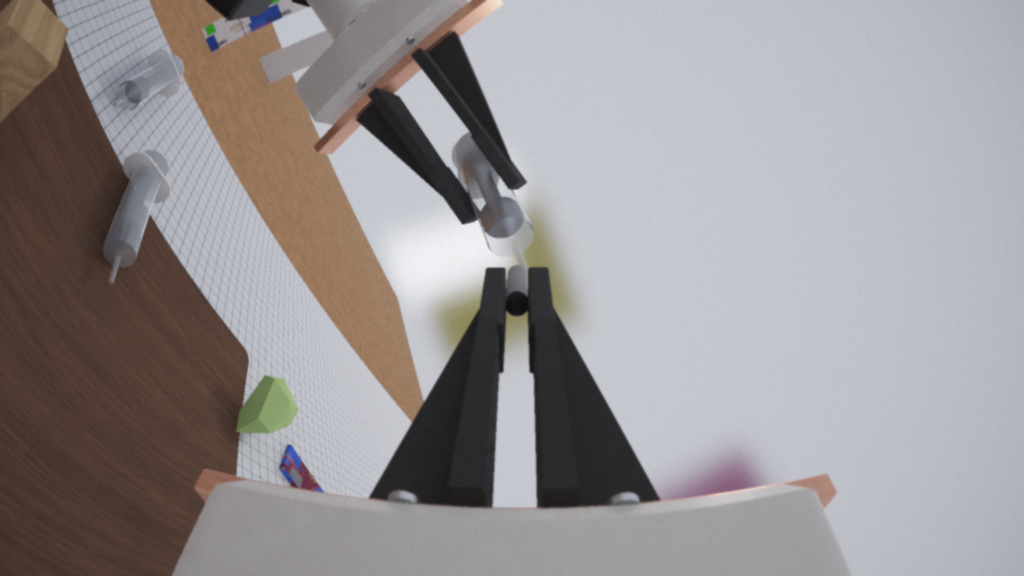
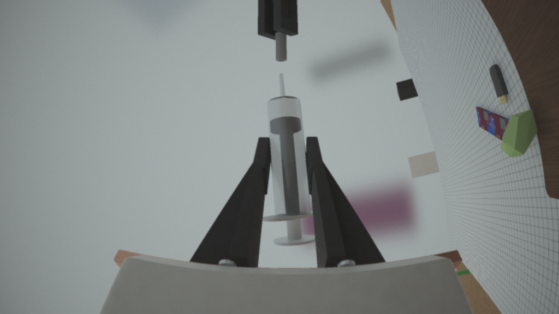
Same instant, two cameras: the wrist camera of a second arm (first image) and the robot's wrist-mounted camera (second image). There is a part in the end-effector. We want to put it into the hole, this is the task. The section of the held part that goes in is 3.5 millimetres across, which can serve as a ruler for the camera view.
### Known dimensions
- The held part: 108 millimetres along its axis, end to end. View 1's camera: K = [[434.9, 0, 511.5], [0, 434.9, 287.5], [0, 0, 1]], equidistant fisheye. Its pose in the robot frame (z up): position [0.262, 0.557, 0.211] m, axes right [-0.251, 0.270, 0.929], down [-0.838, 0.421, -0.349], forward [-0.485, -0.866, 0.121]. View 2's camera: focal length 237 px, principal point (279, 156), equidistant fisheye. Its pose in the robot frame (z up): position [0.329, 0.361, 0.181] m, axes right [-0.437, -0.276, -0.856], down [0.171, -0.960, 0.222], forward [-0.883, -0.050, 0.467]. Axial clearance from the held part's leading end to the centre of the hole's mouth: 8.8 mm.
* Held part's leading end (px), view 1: (524, 268)
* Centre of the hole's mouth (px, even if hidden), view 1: (517, 273)
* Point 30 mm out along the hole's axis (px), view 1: (517, 240)
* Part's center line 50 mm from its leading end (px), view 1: (495, 203)
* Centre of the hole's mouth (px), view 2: (281, 60)
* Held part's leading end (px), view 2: (280, 74)
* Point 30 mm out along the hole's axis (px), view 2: (281, 104)
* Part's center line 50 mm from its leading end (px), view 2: (287, 146)
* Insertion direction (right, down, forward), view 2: [-0.01, -0.98, -0.19]
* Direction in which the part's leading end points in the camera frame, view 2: [-0.08, -0.98, 0.16]
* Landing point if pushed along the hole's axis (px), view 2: (280, 61)
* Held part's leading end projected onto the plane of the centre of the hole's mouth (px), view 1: (524, 279)
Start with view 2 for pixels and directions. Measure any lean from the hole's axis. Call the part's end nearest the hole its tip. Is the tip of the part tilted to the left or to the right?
The tip is tilted to the left.
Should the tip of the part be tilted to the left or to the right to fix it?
The tip should be tilted to the right.
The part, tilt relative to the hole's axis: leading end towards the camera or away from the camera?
Away
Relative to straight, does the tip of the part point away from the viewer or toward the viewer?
away
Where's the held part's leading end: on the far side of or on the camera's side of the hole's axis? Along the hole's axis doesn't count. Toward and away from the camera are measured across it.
Far side
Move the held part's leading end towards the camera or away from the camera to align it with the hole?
Towards
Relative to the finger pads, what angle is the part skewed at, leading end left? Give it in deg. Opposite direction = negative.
4
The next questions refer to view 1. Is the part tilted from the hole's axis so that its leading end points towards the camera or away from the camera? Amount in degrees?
Away, 13°
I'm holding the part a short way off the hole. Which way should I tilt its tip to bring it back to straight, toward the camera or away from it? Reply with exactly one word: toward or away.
toward
